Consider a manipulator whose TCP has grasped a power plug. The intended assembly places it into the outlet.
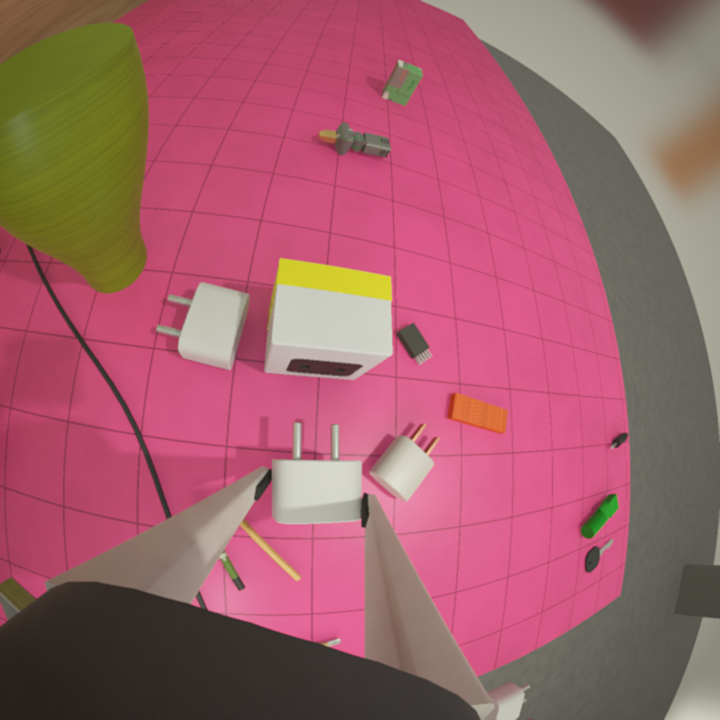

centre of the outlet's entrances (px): [322, 368]

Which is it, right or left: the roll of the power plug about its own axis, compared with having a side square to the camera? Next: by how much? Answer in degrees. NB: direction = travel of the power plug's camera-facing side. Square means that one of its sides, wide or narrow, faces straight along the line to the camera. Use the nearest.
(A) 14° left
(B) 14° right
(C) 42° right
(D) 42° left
B
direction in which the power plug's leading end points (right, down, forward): [-0.01, -0.96, 0.29]
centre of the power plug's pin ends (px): [316, 423]
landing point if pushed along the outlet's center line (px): [318, 366]

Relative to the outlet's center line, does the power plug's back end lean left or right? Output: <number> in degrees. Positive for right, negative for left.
1

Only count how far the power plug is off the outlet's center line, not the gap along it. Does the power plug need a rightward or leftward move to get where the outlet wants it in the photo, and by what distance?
Rightward, 2.5 mm

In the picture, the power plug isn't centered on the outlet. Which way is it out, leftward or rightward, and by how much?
Leftward, 2.5 mm

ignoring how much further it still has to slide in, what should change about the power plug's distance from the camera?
make it farther

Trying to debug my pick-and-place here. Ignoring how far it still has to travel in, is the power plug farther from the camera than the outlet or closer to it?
Closer
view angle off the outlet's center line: 76°
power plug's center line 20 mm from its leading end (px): [316, 464]

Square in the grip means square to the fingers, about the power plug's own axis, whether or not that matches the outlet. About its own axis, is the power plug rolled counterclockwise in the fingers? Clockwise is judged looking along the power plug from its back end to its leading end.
no
